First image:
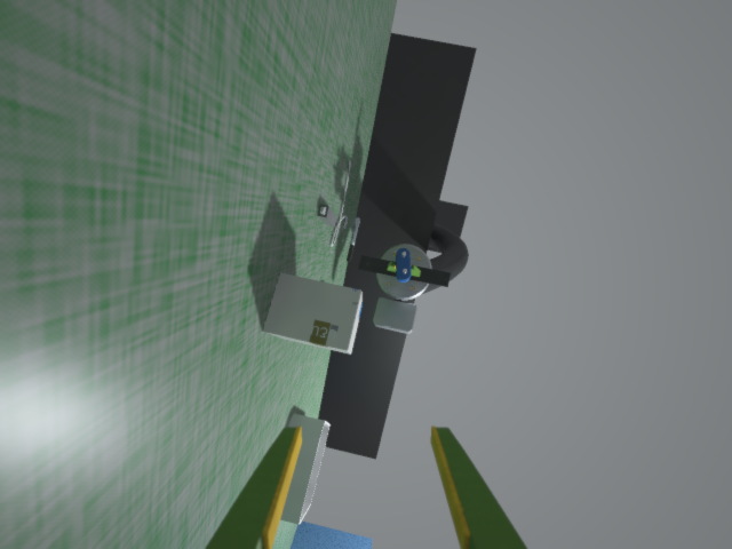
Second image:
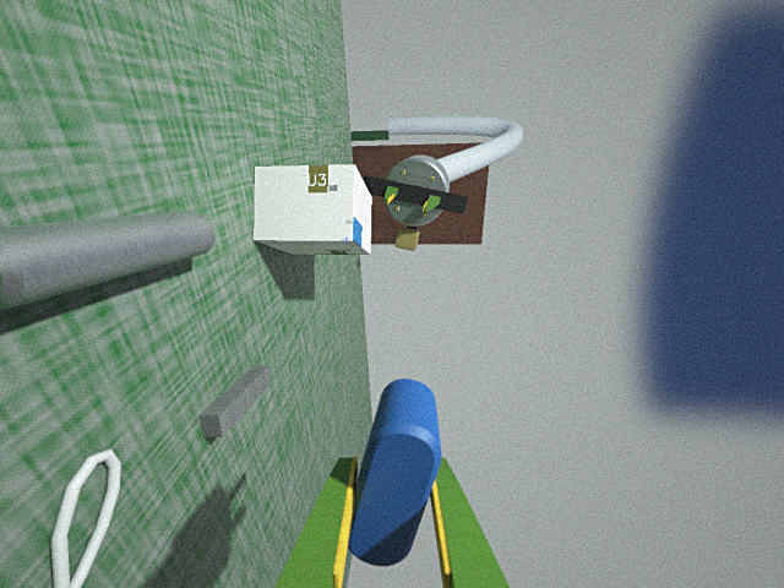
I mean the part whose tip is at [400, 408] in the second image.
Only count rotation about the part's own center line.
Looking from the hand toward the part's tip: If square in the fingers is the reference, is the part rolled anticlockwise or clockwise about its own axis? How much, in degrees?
clockwise, 15 degrees
